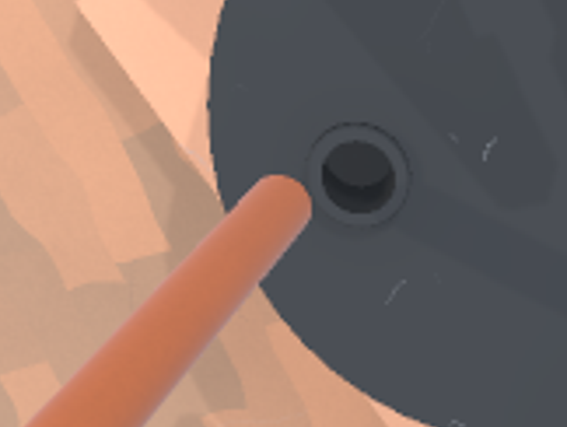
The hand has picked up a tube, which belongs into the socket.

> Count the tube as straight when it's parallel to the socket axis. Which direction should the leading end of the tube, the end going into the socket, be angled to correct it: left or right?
left

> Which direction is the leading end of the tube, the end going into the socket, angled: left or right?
right

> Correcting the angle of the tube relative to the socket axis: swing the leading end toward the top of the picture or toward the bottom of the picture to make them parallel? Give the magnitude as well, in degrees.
Down, 5 degrees

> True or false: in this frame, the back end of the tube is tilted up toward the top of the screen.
False

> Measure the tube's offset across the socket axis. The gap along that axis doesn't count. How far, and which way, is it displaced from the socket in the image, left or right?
8.9 mm left

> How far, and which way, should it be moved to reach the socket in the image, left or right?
8.9 mm right
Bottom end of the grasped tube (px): (281, 204)
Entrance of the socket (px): (358, 177)
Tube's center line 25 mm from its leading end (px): (223, 270)
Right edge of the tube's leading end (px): (311, 205)
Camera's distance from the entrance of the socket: 23.8 cm

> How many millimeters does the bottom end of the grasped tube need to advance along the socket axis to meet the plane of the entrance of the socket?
Unclear when looking along the axis: roughly 5 to 30 mm. A side view would help.
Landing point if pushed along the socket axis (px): (286, 178)
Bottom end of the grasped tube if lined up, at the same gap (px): (358, 204)
